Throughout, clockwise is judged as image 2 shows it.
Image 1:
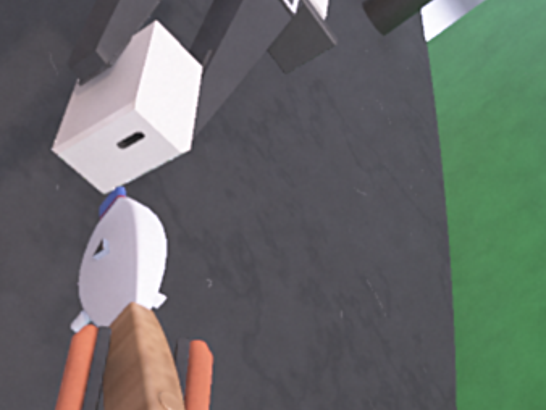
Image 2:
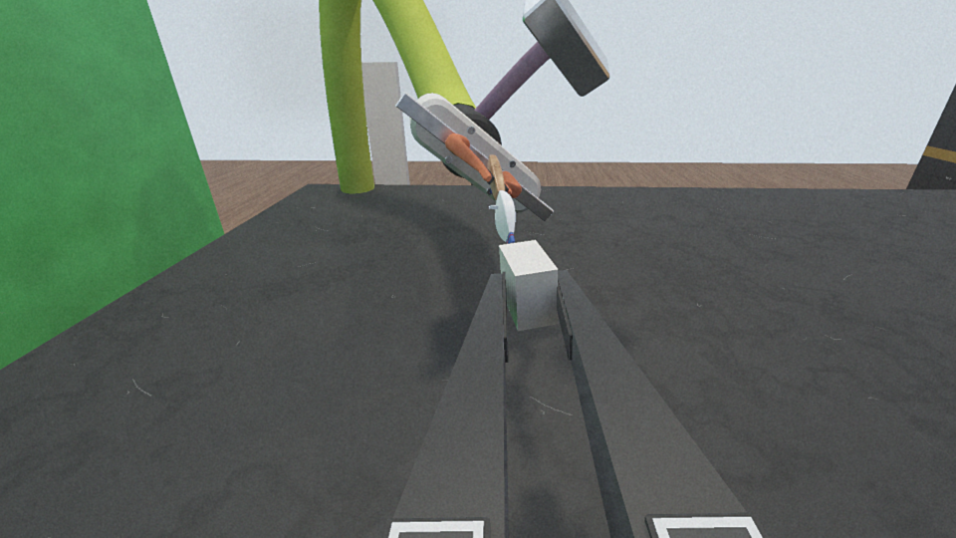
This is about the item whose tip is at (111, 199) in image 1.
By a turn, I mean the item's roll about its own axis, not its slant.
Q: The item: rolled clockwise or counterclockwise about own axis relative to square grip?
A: Counterclockwise
